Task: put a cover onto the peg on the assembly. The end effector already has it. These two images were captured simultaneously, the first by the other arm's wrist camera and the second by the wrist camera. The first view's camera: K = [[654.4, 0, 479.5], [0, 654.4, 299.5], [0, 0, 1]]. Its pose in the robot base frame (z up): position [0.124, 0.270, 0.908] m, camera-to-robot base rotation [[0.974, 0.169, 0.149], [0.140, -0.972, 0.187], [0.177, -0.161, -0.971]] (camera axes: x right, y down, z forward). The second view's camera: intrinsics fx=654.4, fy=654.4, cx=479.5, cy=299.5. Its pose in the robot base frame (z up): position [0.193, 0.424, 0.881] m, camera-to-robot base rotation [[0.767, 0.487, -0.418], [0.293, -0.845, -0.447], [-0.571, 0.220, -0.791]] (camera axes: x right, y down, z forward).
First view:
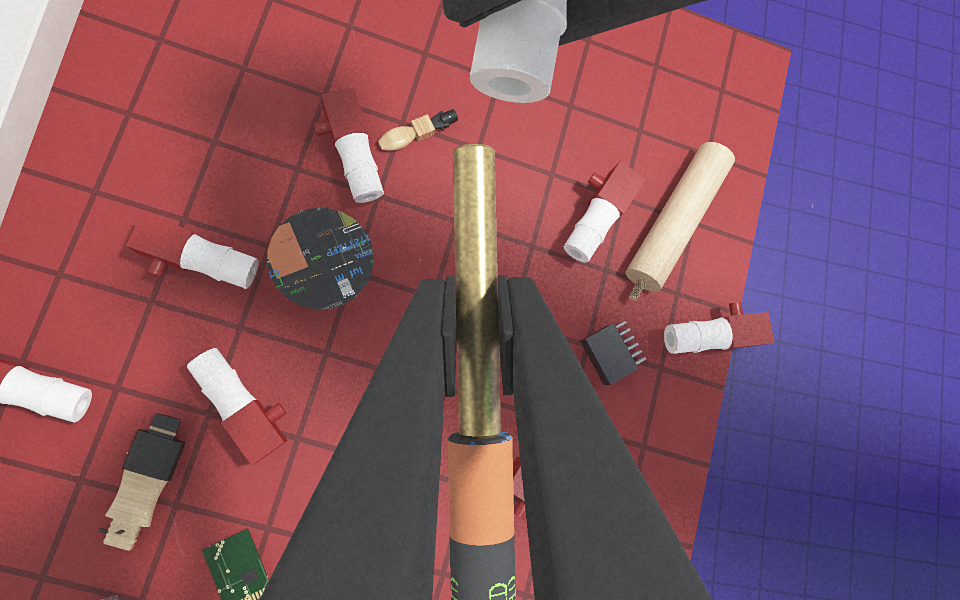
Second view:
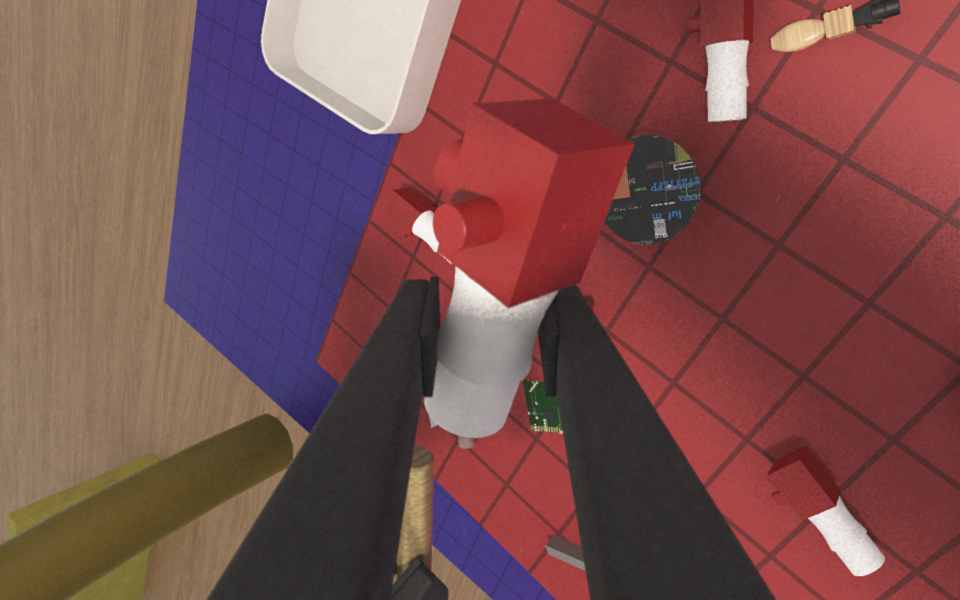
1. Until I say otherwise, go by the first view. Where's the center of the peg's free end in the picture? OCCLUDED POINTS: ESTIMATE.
[473, 148]

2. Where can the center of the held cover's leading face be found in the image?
[509, 86]

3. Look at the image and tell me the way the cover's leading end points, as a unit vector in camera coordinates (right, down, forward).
[-0.18, 0.98, -0.07]

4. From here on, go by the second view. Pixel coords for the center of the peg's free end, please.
[414, 456]

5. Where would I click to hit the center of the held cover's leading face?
[465, 407]

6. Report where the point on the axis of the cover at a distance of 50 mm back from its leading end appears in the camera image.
[531, 195]

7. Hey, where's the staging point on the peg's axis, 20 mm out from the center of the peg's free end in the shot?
[414, 383]

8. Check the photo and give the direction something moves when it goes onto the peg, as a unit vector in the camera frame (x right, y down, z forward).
[-0.05, 0.88, 0.48]

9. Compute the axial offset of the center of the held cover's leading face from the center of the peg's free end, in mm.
15 mm

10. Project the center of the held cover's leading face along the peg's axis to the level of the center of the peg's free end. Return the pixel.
[462, 461]

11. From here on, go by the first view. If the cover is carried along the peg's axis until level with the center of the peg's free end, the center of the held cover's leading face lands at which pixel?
[511, 155]

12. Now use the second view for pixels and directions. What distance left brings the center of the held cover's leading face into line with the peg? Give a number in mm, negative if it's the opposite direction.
11

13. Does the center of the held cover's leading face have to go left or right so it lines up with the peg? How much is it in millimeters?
left, 11 mm

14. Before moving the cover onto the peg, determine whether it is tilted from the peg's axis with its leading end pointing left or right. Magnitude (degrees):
left, 11°

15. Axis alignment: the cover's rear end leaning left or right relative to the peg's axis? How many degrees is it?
right, 11°

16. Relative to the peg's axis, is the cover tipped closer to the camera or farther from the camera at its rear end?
closer

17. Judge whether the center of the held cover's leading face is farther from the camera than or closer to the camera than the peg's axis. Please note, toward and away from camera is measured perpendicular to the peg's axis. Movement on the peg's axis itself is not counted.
closer

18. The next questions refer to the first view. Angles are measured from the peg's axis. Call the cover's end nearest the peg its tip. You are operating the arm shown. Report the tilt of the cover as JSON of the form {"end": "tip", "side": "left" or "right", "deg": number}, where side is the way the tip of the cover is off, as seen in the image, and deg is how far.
{"end": "tip", "side": "left", "deg": 11}

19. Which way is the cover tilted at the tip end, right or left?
Left
